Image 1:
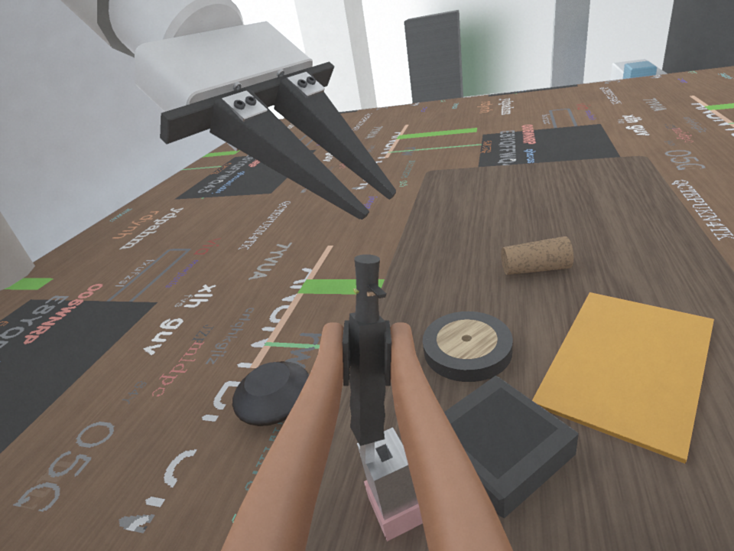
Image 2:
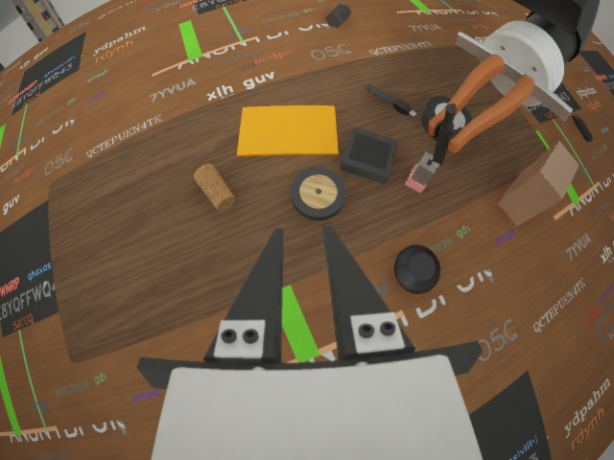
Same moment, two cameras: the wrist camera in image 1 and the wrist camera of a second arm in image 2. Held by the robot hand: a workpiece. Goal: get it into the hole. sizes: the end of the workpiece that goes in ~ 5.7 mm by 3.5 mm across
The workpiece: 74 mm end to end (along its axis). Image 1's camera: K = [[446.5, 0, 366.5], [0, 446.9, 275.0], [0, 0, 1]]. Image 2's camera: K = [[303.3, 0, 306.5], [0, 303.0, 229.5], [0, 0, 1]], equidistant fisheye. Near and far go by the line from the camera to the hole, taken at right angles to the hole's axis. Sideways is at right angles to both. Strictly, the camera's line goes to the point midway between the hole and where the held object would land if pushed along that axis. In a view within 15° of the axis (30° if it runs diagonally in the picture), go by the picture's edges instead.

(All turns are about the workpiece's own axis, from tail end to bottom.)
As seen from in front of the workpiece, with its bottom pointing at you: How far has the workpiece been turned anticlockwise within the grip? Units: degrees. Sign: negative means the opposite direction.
-21
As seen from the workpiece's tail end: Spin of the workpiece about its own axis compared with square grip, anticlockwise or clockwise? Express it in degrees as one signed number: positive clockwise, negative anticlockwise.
-21
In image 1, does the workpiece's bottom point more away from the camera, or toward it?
Away
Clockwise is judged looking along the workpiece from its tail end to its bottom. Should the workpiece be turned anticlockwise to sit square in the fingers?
No
